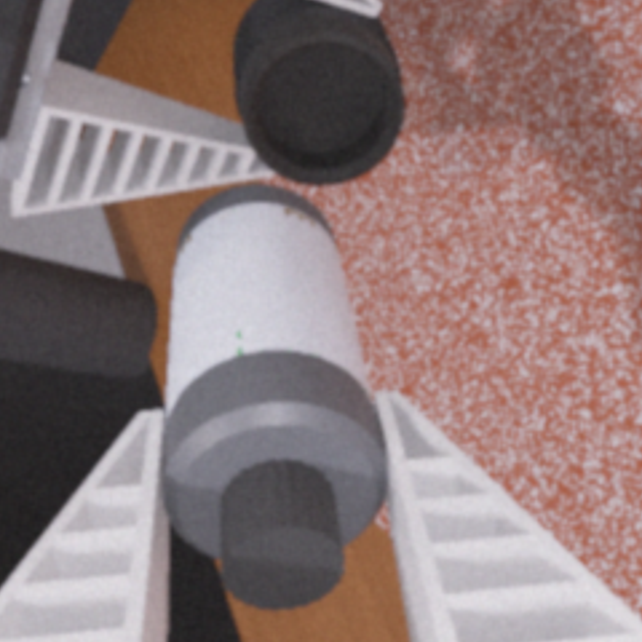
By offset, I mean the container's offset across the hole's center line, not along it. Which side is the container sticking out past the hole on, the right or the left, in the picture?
left

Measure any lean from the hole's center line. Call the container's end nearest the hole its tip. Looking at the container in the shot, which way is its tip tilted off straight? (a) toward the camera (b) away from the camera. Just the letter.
b

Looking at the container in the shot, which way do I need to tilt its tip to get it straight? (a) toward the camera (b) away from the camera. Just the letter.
a
